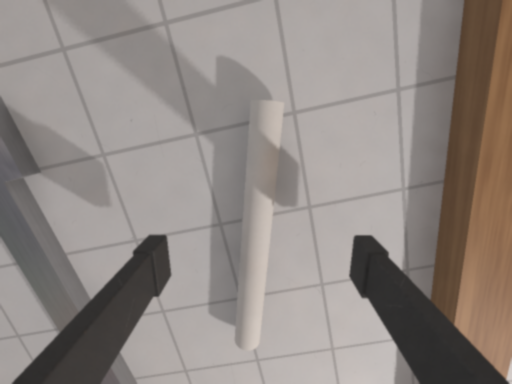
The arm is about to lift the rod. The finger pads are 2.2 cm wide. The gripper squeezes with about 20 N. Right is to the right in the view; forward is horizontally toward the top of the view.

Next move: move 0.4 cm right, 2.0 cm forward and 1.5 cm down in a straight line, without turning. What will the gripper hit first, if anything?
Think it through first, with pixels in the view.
Path of the gripper's tip: (259, 256) to (266, 209)
Height above the table: 2.6 cm to 1.1 cm
Nothing is in the way.
Answer: Nothing
